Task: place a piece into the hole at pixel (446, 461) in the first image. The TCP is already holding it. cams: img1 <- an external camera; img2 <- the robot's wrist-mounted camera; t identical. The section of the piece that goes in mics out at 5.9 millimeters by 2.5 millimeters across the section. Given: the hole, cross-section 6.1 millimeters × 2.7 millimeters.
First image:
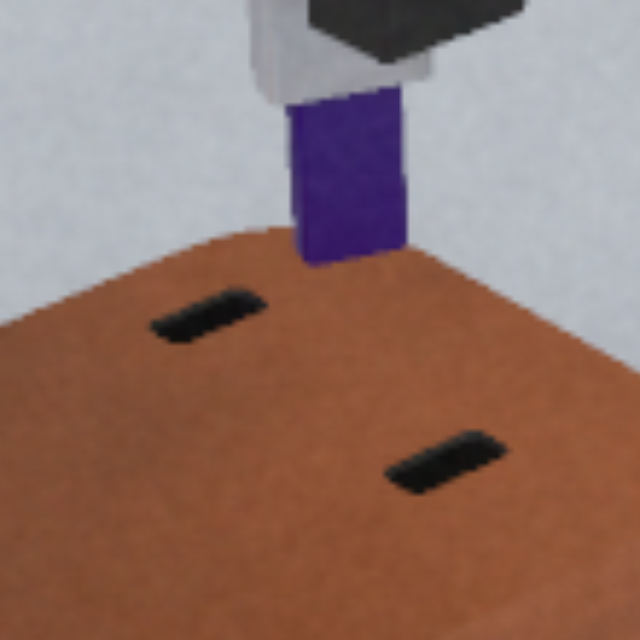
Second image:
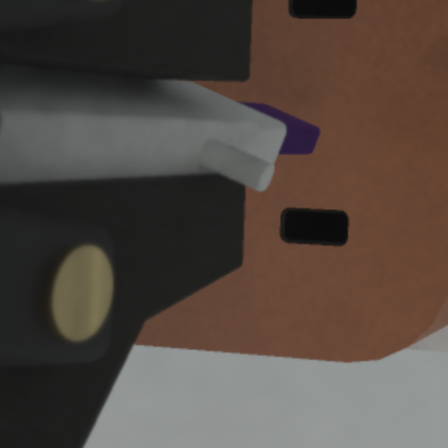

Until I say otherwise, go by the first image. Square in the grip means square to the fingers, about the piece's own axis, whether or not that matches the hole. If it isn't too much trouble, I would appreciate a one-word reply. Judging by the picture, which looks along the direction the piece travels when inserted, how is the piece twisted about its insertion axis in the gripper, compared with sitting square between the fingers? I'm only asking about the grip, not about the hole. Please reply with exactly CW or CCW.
CW
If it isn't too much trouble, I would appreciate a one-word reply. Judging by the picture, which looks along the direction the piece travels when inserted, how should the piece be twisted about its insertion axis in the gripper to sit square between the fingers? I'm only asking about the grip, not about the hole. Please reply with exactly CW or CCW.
CCW
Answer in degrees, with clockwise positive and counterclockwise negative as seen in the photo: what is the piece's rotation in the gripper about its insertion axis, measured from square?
+20°
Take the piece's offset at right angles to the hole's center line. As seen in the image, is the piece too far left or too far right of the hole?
Too far left
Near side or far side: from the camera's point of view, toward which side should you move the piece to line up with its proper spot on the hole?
Near side
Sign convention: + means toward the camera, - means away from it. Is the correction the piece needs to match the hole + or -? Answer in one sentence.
The correction is +.
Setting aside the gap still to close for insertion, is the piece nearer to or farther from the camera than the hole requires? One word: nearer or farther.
farther
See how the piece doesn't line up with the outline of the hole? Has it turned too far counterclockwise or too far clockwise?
clockwise
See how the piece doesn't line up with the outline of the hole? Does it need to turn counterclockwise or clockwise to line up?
counterclockwise
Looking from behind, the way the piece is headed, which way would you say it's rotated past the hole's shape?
Clockwise.
